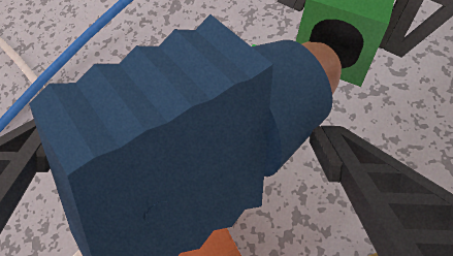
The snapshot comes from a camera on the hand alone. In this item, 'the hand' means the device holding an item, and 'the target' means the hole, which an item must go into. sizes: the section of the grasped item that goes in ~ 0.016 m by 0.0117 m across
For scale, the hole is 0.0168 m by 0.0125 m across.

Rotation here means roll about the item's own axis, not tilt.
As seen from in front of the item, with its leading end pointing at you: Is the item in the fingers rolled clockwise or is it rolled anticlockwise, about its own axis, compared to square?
Clockwise
